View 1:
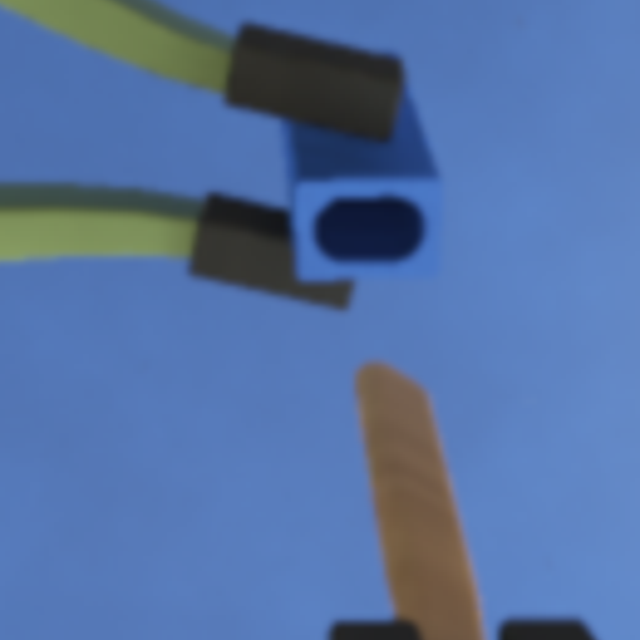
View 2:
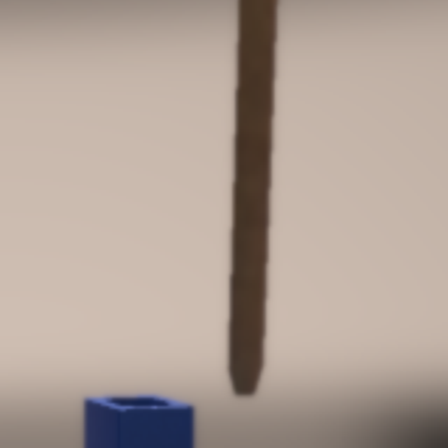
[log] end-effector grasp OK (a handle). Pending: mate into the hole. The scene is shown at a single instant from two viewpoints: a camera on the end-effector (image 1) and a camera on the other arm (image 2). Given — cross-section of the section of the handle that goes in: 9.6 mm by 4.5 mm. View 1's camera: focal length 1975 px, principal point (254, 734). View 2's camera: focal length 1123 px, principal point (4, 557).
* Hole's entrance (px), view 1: (369, 230)
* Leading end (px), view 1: (389, 378)
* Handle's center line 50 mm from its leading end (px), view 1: (428, 569)
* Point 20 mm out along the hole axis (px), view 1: (382, 287)
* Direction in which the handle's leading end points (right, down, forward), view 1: [-0.02, -0.52, 0.86]
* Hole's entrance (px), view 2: (137, 401)
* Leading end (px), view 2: (245, 394)
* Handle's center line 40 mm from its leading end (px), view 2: (255, 100)
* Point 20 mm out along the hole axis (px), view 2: (139, 254)
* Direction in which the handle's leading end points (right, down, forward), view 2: [0.02, 0.97, 0.24]
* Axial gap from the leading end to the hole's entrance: 0.1 mm
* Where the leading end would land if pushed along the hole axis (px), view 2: (245, 395)
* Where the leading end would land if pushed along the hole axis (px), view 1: (389, 377)

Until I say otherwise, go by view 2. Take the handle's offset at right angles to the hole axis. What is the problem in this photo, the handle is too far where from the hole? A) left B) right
B

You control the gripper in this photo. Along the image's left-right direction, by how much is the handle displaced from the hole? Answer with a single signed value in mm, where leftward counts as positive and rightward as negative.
-15.1 mm

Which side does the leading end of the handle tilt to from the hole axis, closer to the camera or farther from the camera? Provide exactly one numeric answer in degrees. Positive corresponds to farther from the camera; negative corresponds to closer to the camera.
0

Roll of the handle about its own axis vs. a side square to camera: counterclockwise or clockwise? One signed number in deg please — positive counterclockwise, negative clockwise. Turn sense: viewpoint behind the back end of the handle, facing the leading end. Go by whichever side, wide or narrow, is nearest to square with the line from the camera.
-8

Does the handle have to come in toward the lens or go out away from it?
in

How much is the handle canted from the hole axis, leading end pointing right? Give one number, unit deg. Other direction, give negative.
0

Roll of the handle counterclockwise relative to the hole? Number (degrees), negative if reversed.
-33
